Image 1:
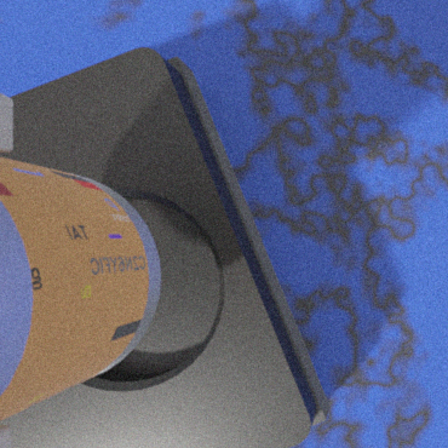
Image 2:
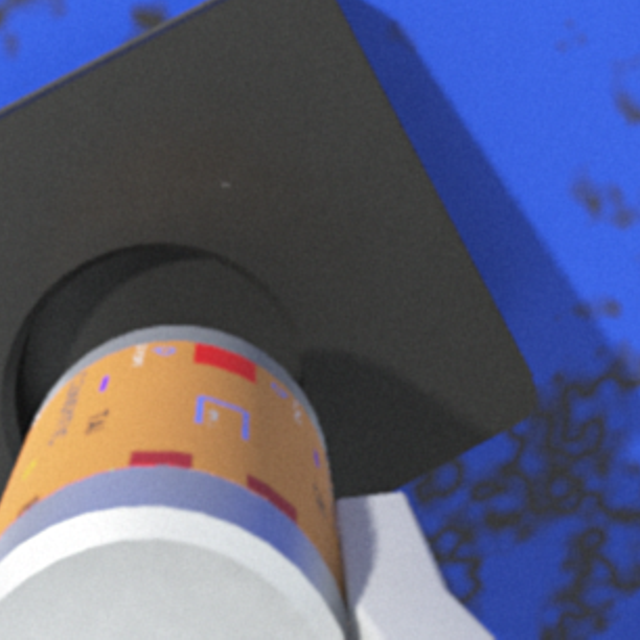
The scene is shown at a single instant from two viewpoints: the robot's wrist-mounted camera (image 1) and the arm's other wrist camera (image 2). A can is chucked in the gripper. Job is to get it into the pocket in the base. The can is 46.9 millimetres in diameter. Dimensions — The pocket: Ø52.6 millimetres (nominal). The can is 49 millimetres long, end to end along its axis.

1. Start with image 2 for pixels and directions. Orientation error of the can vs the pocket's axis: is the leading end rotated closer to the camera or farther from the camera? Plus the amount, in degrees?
0°

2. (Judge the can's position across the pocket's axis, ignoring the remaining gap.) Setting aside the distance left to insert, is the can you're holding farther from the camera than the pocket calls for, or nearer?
Nearer

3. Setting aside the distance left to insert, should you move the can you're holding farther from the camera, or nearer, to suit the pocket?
Farther

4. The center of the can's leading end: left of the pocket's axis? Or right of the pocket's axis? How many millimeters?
4.8 mm right

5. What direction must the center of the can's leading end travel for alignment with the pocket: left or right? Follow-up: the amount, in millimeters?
4.8 mm left
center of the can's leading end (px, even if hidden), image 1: [59, 277]
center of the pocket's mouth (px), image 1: [122, 290]
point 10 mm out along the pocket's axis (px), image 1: [100, 293]
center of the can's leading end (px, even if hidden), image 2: [177, 470]
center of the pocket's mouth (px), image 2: [158, 400]
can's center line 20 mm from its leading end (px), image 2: [166, 556]
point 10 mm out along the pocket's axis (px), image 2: [153, 430]
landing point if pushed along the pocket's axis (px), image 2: [186, 393]
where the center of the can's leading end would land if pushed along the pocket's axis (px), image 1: [120, 271]
